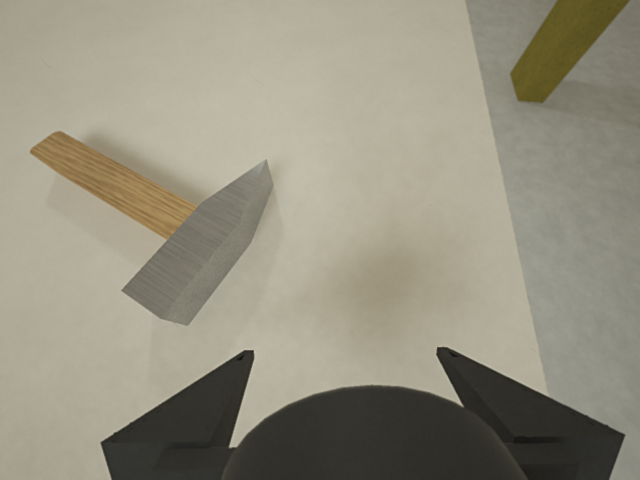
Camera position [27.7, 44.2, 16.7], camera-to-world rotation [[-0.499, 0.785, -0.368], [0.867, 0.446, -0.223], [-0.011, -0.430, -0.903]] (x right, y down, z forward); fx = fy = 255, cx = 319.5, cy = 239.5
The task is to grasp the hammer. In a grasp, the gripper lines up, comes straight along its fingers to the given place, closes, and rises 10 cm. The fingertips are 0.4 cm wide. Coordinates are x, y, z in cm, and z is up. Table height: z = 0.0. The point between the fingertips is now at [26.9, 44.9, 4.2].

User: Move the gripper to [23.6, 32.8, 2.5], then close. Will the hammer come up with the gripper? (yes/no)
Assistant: no
